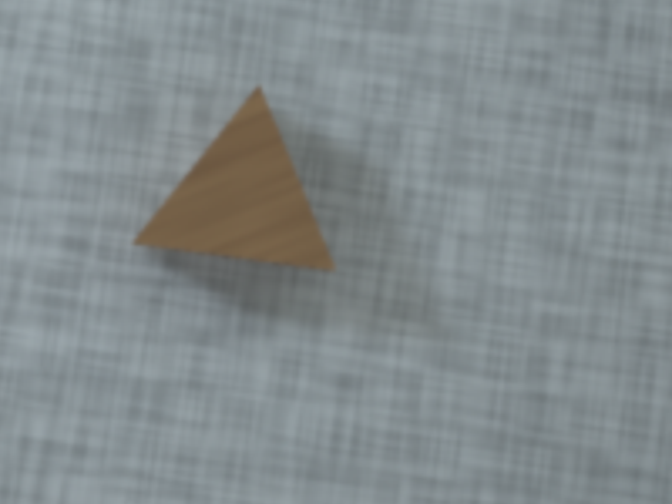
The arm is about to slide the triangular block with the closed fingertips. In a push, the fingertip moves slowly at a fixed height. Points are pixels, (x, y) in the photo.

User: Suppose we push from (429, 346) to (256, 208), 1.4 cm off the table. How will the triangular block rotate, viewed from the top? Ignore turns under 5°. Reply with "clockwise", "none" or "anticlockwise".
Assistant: none
